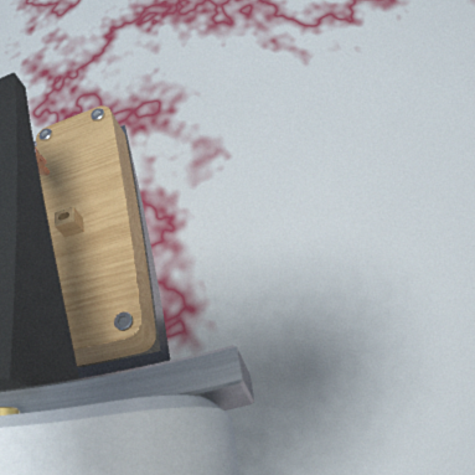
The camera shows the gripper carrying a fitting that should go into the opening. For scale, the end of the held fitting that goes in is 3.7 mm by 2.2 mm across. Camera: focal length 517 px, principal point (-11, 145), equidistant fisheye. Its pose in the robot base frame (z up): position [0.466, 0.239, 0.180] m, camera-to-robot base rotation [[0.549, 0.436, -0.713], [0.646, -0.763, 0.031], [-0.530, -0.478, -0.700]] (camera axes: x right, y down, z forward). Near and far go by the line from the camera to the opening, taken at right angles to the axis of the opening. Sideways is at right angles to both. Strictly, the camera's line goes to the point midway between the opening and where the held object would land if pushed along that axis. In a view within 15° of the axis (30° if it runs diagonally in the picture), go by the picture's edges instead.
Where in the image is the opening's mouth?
(63, 216)
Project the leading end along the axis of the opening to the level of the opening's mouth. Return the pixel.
(63, 194)
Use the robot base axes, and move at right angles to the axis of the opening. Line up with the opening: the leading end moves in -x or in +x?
+x
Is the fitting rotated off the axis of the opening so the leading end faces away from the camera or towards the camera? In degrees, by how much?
Unclear from this view: probably between 40 degrees towards and 1 degree away. I'd look again from closer, or from another side.
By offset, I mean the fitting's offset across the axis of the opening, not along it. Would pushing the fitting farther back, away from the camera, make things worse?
Yes
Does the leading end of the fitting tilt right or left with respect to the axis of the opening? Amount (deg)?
Can't tell exactly from this view: somewhere between 16 degrees left and 18 degrees right. A closer look or another angle would help.
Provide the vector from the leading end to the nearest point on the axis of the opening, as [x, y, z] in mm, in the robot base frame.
[7.0, -5.8, 1.2]
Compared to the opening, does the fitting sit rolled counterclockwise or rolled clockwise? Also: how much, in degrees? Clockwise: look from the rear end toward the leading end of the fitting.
Can't tell exactly from this view: somewhere between 35 degrees clockwise and 0 degrees. I'd look again from closer, or from another side.
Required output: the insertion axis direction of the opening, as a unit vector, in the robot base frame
[0.11, -0.08, -0.99]
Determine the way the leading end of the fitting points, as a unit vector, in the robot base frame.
[0.16, -0.09, -0.98]
